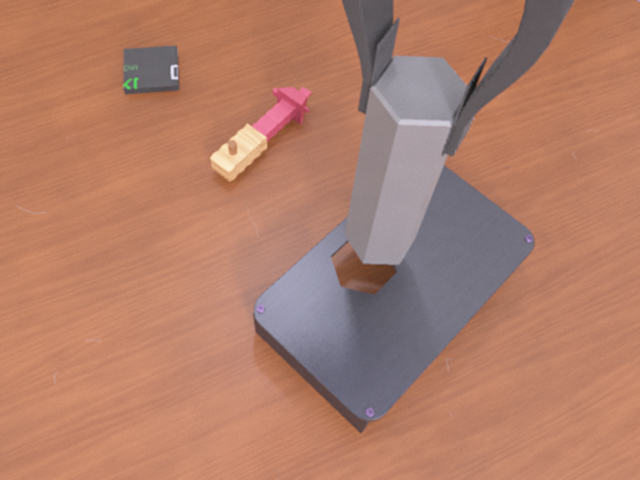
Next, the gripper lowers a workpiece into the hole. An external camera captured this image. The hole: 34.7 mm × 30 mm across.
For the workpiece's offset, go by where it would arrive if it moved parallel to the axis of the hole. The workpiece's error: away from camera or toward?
Away from the camera.

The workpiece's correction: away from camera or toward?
Toward the camera.

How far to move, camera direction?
6 mm toward the camera.

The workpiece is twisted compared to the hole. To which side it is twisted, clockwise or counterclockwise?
Counterclockwise

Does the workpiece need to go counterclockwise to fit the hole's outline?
No

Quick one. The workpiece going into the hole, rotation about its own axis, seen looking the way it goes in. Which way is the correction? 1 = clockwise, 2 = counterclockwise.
1

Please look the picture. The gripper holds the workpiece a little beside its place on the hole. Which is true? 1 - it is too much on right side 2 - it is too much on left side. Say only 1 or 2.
1

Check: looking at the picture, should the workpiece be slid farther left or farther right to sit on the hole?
Farther left

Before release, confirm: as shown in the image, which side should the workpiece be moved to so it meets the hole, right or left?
Left
